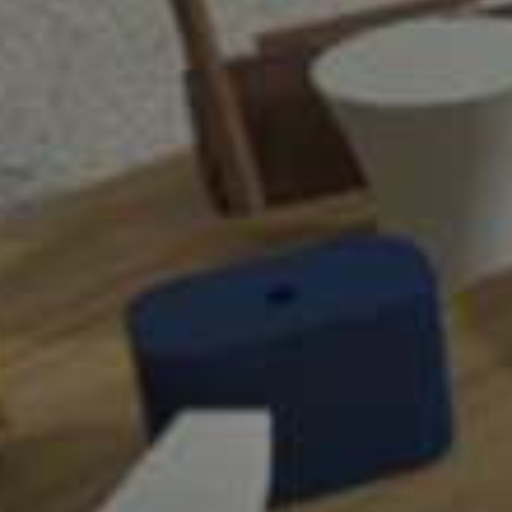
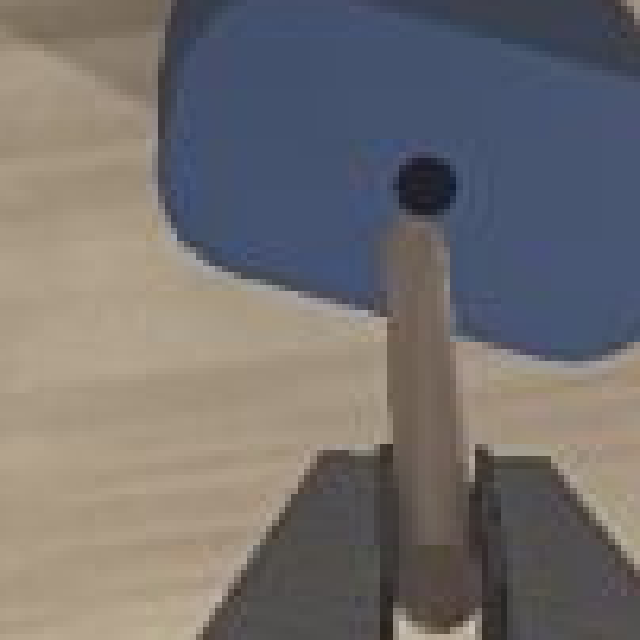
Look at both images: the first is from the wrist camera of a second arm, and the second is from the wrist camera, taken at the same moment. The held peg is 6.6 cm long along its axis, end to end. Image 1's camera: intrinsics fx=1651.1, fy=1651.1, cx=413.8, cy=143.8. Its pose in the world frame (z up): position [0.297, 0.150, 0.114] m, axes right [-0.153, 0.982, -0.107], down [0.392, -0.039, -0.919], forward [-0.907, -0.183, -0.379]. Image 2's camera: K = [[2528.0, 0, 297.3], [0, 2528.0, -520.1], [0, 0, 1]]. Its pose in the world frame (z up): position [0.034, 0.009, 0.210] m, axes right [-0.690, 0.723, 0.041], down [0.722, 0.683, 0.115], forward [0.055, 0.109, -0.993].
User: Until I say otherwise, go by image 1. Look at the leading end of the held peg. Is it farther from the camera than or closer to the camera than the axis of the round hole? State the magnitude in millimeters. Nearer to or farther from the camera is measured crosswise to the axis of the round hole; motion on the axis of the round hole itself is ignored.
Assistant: 0 mm
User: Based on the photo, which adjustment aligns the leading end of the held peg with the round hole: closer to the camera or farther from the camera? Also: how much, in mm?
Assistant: 0 mm
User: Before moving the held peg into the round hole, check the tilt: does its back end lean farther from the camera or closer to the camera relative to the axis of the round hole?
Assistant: farther
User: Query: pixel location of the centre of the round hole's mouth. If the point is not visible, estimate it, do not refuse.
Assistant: [279, 295]
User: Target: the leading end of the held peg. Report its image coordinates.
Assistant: [249, 211]
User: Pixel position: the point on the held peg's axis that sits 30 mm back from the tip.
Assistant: [193, 20]
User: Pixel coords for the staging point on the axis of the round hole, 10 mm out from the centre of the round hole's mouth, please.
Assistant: [270, 236]
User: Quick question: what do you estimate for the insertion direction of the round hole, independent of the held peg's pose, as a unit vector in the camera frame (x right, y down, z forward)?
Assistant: [0.11, 0.92, 0.38]
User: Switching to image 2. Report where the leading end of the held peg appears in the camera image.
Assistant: [414, 246]
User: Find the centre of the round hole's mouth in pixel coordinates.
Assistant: [426, 187]
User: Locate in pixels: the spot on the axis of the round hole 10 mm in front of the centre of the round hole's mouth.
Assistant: [437, 234]
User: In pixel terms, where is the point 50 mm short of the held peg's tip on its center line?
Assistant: [430, 479]
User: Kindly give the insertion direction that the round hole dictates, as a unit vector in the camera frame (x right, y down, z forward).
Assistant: [-0.04, -0.11, 0.99]
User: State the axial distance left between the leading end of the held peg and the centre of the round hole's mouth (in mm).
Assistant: 15 mm
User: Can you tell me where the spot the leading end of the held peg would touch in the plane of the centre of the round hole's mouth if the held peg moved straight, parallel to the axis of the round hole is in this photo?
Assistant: [399, 176]
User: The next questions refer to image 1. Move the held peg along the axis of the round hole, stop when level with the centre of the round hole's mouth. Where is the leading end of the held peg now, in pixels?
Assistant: [262, 298]
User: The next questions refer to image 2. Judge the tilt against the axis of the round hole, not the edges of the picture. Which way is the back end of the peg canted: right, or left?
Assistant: It's canted left.
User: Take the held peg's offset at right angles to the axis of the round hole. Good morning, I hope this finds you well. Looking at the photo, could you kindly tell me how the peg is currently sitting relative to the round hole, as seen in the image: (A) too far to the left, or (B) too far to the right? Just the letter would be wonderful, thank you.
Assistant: A
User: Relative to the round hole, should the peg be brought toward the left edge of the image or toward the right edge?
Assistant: It should be brought toward the right edge.
